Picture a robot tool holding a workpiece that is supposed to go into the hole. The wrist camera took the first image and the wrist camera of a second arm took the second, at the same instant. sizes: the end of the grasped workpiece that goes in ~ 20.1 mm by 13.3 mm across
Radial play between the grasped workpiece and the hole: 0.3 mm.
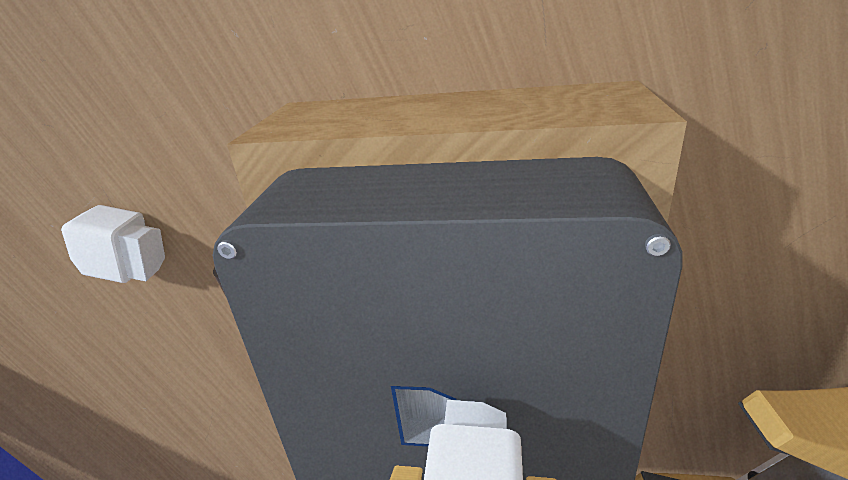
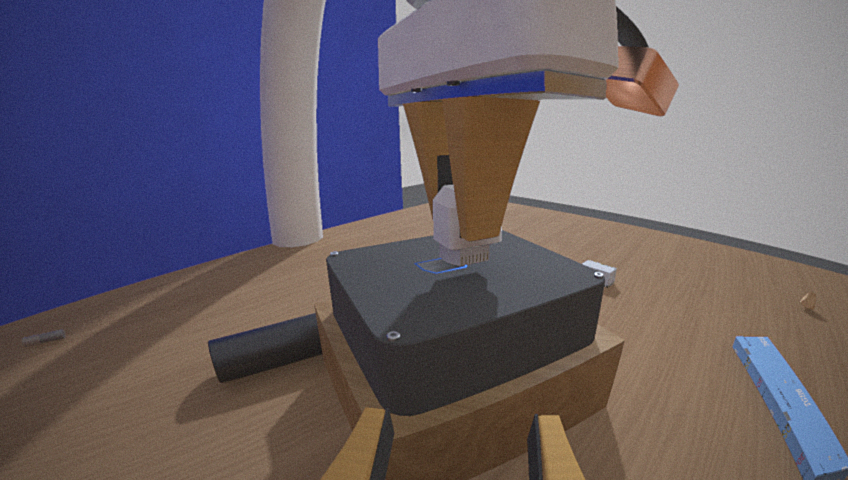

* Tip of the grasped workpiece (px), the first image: (476, 430)
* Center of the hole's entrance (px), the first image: (426, 418)
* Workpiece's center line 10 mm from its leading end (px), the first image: (474, 469)
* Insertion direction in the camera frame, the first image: [0.13, -0.51, 0.85]
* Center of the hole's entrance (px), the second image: (443, 264)
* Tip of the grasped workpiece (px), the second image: (467, 258)
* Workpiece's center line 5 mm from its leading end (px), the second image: (467, 247)
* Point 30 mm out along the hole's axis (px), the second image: (442, 200)
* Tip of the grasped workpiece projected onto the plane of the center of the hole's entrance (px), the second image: (467, 272)
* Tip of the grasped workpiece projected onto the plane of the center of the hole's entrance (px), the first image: (477, 408)

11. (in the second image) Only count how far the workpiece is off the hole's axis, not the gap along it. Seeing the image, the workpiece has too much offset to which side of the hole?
The right

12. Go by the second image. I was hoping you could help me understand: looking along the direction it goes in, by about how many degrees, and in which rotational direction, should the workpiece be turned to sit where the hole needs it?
2° counterclockwise

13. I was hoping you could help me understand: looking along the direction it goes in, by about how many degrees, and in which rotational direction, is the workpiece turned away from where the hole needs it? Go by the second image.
2° clockwise

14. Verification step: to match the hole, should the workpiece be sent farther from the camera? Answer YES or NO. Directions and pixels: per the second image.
YES

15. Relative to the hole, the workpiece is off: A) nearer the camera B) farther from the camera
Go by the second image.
A
